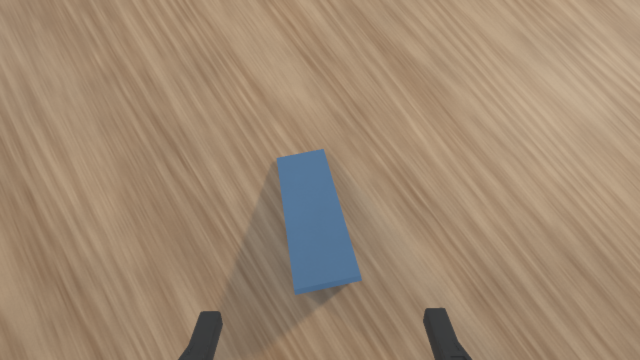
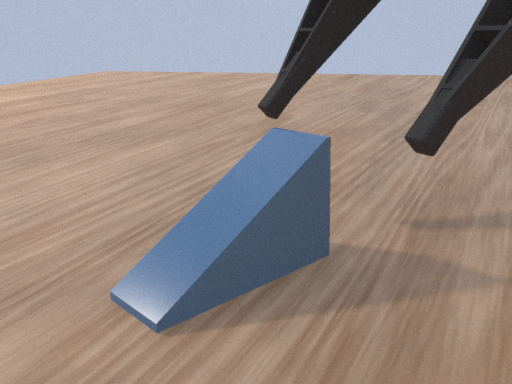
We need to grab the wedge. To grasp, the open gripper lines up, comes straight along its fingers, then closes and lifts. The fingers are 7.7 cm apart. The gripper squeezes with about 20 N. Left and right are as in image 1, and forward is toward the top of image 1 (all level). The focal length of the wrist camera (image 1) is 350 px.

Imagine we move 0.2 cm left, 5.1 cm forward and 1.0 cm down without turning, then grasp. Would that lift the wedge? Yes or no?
No

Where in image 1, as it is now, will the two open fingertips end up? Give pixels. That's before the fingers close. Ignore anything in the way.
(233, 193) and (404, 191)

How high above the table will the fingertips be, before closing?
3.5 cm

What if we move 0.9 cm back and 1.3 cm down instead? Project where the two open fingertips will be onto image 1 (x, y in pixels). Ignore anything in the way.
(228, 337) and (415, 334)
